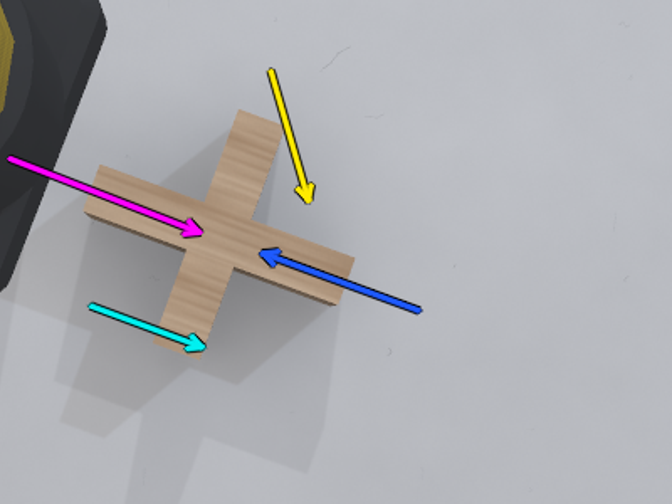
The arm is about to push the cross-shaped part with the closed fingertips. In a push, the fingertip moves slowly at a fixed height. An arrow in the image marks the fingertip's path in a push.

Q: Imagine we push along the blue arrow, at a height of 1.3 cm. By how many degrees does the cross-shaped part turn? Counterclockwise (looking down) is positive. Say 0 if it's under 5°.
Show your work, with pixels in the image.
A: The push goes from [418, 310] to [263, 253].
In the image, it goes mostly left.
The center of mass is at [218, 237].
The push's line passes through the center of mass.
Pushing left, through the center of mass, slides it with almost no turn.
Answer: 0
